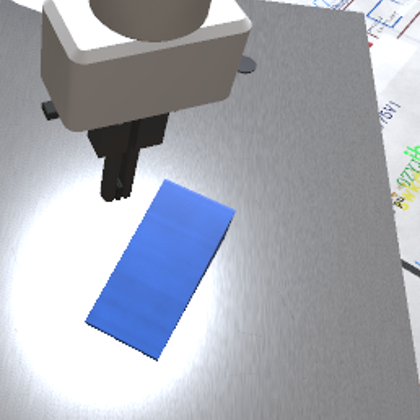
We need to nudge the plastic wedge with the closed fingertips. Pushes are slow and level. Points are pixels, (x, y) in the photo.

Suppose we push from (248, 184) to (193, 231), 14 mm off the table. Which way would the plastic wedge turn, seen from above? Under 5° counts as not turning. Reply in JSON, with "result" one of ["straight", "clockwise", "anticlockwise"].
{"result": "straight"}
